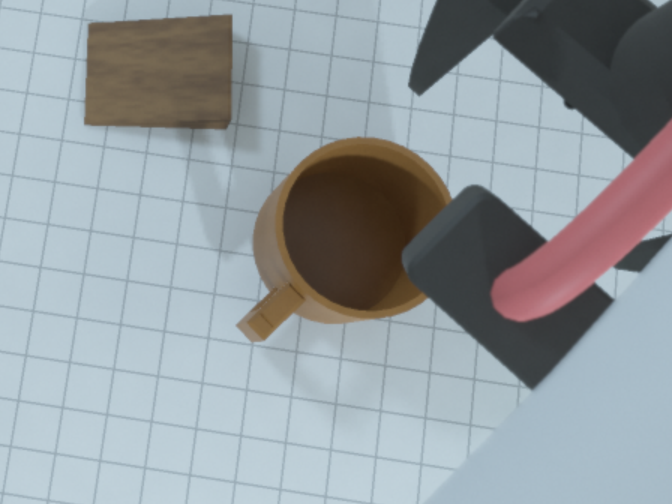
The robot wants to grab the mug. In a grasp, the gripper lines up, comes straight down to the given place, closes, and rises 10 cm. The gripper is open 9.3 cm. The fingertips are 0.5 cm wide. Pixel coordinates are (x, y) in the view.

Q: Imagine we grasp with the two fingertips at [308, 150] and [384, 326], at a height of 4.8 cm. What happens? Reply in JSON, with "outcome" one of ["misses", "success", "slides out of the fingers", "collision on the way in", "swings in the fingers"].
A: {"outcome": "success"}
